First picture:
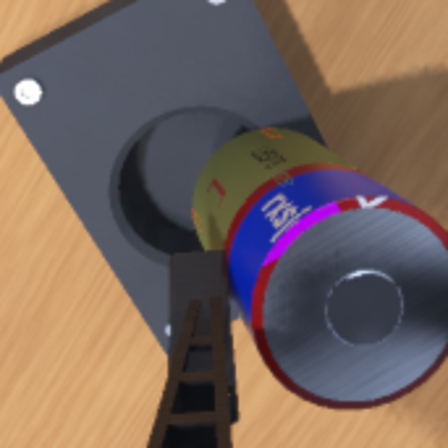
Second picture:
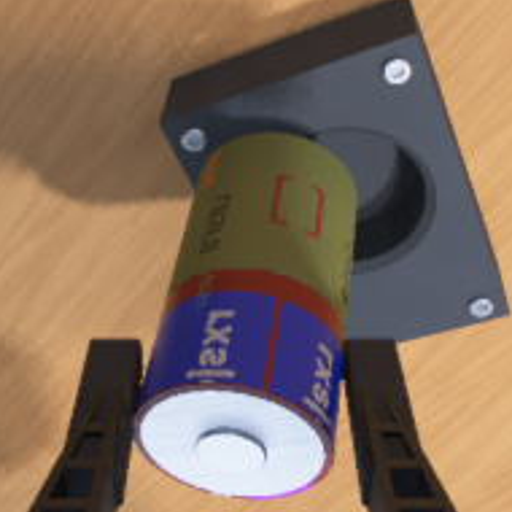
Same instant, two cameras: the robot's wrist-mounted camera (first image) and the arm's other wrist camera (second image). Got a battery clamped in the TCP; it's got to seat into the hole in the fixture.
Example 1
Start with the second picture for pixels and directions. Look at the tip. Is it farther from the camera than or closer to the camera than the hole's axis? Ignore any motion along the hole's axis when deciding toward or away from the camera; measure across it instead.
closer

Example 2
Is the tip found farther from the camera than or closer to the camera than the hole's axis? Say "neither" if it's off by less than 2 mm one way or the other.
closer

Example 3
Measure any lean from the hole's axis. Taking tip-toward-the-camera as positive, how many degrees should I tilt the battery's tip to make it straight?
-8 degrees

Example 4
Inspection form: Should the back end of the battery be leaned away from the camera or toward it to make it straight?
The back end should be leaned 8° toward the camera.

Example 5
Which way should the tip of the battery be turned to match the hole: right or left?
Left

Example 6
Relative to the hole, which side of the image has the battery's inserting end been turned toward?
Right
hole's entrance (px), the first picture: (198, 190)
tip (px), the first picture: (269, 203)
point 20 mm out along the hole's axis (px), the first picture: (207, 229)
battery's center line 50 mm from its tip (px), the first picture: (340, 281)
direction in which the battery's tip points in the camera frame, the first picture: [-0.18, -0.17, 0.97]
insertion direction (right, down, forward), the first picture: [-0.12, -0.31, 0.94]
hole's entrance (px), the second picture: (346, 205)
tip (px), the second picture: (276, 194)
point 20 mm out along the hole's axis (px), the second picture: (348, 264)
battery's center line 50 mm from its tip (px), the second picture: (241, 391)
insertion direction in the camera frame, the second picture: [0.07, -0.60, 0.80]
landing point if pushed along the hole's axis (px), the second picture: (277, 188)
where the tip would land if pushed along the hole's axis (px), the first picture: (267, 199)

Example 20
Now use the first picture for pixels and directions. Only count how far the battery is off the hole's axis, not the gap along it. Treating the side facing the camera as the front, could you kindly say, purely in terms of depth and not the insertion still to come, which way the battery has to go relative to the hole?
Toward the front

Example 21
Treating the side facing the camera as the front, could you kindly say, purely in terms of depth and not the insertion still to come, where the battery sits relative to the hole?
Behind it
